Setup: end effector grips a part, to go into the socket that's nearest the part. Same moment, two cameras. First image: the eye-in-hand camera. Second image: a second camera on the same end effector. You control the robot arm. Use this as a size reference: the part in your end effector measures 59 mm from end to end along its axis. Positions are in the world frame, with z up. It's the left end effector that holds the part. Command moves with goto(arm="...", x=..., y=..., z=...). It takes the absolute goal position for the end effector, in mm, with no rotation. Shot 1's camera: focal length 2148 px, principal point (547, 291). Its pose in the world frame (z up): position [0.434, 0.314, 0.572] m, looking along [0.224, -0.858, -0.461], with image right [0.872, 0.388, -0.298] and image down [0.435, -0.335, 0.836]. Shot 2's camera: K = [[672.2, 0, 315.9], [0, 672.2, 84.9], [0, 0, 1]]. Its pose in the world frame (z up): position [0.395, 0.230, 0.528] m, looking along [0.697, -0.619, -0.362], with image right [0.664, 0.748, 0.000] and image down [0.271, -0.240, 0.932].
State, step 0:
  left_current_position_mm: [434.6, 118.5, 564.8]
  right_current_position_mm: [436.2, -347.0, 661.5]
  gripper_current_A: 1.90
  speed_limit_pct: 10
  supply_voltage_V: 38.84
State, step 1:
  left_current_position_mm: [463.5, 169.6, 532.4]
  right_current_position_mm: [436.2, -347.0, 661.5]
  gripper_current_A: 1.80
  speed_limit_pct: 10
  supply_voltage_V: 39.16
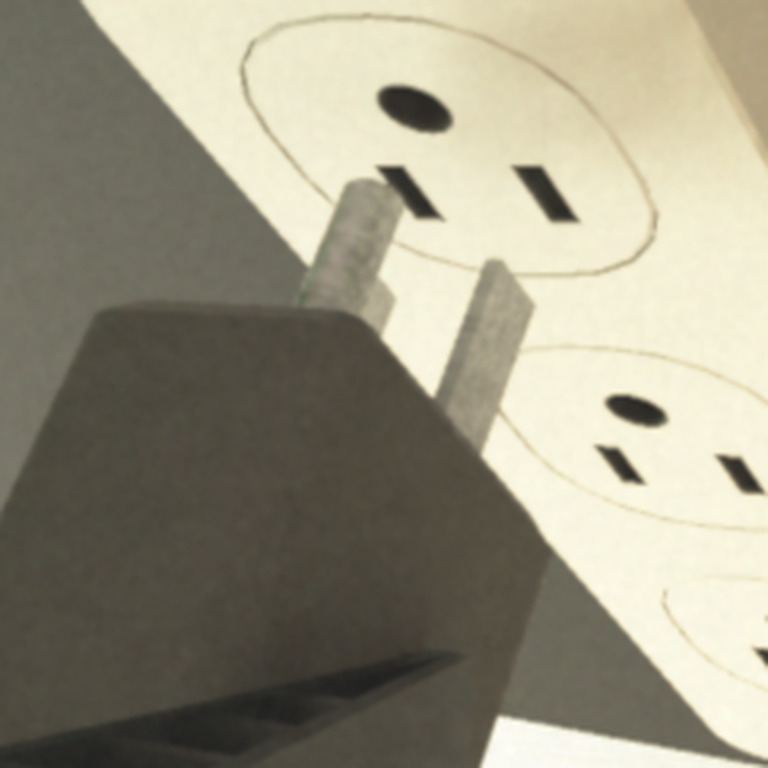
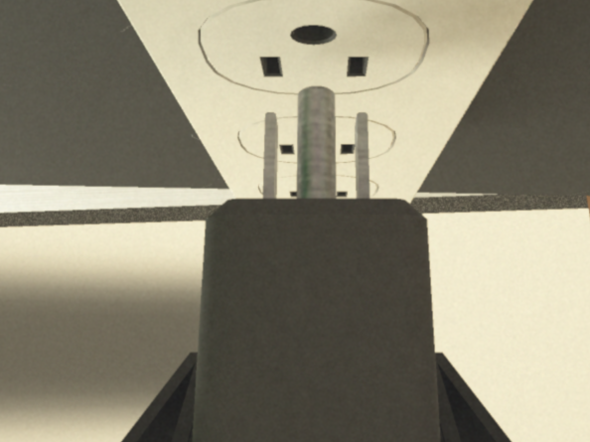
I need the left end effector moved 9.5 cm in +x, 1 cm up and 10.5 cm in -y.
goto(arm="left", x=558.5, y=64.6, z=542.4)
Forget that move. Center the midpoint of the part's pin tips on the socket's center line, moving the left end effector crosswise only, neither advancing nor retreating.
goto(arm="left", x=463.9, y=168.8, z=532.4)
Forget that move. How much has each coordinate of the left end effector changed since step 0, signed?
[28.9, 51.1, -32.4]
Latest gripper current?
1.80 A
